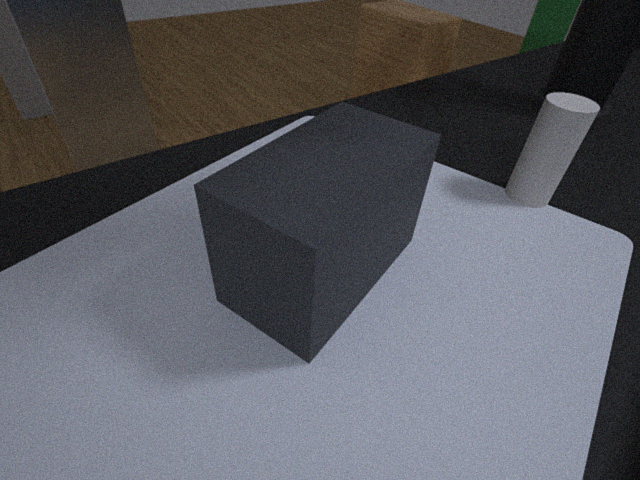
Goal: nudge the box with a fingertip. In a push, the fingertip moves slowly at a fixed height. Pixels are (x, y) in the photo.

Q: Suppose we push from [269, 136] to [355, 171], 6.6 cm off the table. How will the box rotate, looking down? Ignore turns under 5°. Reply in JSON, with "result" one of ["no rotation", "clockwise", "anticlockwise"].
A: {"result": "clockwise"}
